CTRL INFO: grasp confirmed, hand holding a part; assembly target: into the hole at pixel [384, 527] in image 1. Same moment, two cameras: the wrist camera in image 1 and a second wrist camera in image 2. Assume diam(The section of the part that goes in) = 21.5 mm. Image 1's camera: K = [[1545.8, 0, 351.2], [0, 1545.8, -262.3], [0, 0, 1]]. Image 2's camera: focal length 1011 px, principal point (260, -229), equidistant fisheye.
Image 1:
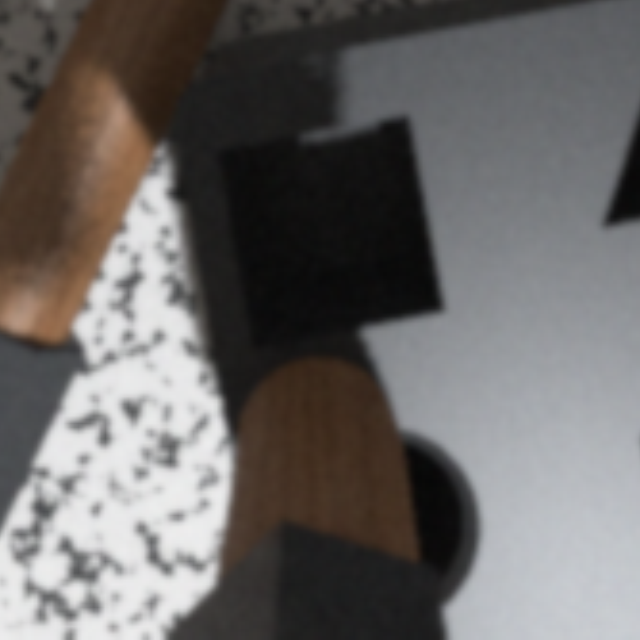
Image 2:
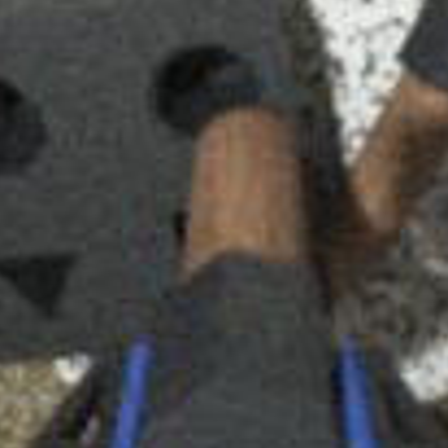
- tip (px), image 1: (319, 441)
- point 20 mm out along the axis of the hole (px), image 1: (391, 593)
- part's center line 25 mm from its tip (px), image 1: (318, 514)
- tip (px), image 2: (247, 155)
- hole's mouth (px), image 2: (205, 99)
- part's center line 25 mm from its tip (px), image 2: (246, 209)
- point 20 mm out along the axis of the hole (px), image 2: (201, 137)
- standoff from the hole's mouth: 3 mm
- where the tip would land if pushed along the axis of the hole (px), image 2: (247, 150)
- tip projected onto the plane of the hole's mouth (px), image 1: (319, 435)
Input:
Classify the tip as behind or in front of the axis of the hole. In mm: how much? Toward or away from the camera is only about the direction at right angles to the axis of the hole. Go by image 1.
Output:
12 mm in front
